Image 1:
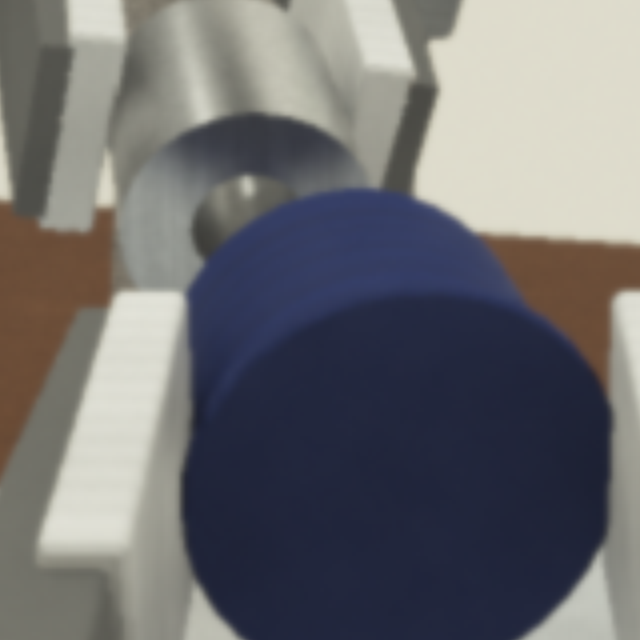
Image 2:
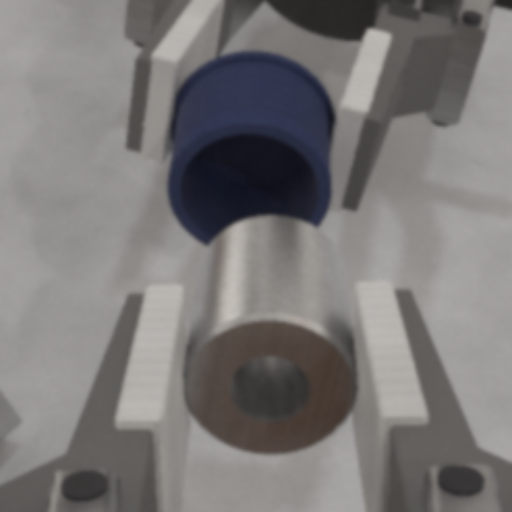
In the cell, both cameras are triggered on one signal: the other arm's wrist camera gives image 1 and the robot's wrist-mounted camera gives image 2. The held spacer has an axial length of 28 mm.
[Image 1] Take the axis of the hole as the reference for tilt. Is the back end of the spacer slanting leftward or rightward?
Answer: It slants rightward.
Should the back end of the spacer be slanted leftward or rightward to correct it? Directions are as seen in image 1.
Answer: It should be slanted leftward.
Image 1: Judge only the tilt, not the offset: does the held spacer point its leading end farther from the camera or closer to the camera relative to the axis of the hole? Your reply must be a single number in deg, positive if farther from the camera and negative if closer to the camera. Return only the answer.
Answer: 7
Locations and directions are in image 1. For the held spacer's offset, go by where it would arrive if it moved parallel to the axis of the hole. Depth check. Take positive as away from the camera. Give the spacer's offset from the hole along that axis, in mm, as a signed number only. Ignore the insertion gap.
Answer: -2.6
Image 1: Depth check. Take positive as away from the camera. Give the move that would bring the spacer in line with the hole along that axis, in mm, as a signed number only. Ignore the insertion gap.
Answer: +2.6
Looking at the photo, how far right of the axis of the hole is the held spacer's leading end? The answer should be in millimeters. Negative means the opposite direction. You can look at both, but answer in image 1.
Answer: -3.7
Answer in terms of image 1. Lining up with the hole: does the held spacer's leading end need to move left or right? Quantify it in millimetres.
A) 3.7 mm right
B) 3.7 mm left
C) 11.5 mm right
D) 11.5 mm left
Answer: A
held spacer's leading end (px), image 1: x=249, y=227
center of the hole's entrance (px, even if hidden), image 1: x=345, y=353
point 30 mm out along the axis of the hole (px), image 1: x=288, y=219
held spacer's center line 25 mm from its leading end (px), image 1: x=220, y=109
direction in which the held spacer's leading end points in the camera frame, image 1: [0.18, 0.47, -0.87]
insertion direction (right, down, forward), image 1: [0.21, 0.34, -0.92]
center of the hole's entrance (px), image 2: x=249, y=193
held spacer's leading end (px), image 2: x=272, y=282
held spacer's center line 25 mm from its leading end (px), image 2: x=270, y=377
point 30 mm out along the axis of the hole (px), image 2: x=243, y=301
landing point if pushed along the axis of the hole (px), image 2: x=274, y=191
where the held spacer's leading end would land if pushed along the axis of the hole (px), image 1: x=293, y=345
